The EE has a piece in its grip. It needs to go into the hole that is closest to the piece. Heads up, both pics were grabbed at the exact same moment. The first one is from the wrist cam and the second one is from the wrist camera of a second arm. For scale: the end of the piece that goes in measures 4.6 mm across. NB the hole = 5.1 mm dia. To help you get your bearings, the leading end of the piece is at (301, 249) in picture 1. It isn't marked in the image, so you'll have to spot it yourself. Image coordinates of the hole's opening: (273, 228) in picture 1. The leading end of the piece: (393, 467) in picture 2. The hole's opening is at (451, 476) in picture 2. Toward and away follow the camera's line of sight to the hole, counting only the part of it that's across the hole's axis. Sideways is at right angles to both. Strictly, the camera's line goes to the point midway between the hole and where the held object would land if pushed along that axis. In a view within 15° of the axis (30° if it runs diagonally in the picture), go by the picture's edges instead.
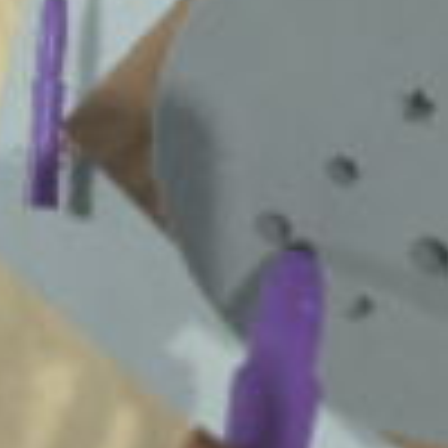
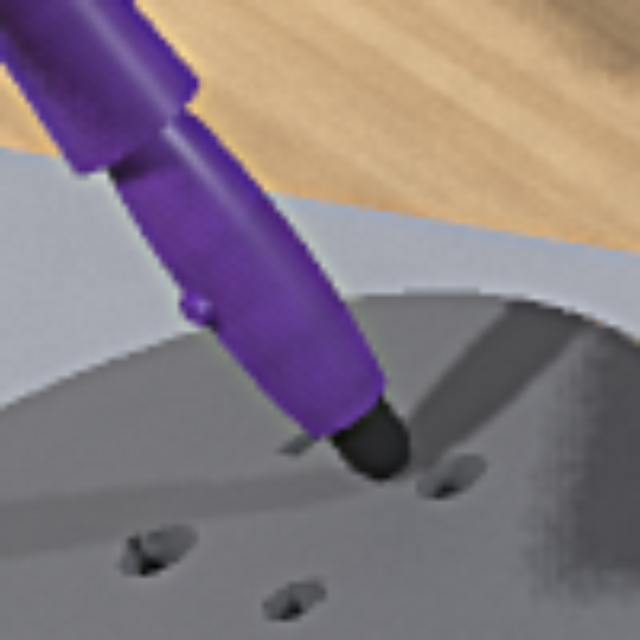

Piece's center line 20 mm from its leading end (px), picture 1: (284, 341)
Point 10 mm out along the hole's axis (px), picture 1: (245, 267)
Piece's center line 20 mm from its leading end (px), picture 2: (217, 234)
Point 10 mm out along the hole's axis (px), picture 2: (396, 347)
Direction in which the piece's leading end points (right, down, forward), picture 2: [0.58, 0.79, 0.19]
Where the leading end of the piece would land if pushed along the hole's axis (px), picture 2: (396, 475)
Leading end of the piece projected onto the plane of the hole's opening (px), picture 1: (303, 246)
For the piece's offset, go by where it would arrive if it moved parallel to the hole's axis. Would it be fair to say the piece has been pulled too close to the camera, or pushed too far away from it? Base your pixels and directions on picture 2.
pushed
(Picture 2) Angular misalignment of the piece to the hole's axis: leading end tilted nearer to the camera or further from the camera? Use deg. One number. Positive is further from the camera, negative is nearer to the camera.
-5
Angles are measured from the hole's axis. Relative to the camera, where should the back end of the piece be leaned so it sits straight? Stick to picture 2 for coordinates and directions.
Toward the camera
